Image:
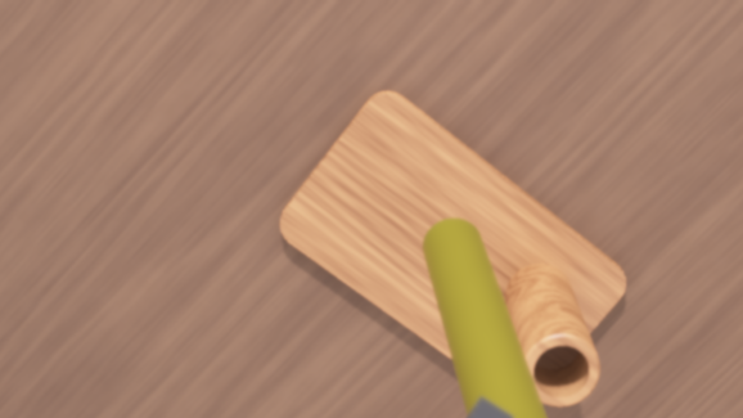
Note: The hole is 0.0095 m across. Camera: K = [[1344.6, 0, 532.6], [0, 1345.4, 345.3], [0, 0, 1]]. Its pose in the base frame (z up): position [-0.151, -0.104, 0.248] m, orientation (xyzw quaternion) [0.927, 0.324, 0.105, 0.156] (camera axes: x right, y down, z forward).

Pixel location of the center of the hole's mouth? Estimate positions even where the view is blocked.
[561, 371]

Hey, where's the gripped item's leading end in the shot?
[452, 245]

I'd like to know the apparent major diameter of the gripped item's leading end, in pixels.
60 px

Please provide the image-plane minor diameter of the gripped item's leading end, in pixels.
53 px

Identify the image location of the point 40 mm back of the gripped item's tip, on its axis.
[498, 391]

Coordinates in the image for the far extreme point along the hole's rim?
[567, 396]

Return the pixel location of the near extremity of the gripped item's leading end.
[446, 218]

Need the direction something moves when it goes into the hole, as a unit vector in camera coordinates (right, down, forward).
[-0.09, -0.36, 0.93]

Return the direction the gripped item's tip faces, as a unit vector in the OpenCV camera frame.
[-0.19, -0.50, 0.85]

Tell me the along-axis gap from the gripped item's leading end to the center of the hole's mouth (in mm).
21 mm

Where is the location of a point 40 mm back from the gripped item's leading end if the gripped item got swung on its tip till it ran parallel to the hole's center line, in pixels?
[465, 344]

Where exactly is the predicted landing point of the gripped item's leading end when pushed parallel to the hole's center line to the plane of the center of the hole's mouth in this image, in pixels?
[447, 207]

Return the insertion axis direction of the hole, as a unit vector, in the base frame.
[0.00, 0.00, -1.00]

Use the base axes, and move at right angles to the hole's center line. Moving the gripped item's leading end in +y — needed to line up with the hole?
No

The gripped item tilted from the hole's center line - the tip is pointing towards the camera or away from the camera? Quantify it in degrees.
Towards, 10°

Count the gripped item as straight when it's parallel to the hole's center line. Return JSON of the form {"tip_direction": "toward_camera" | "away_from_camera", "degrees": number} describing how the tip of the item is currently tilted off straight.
{"tip_direction": "toward_camera", "degrees": 10}

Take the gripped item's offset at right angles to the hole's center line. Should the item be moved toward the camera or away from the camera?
away from the camera

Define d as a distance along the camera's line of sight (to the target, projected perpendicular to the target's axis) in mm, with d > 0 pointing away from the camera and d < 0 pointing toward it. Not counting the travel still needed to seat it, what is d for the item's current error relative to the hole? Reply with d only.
-32

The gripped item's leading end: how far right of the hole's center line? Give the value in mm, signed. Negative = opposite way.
-12

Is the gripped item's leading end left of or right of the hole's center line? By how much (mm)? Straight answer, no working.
Left, 12 mm

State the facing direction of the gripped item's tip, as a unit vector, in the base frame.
[-0.17, 0.06, -0.98]

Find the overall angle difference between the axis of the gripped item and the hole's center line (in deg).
11°
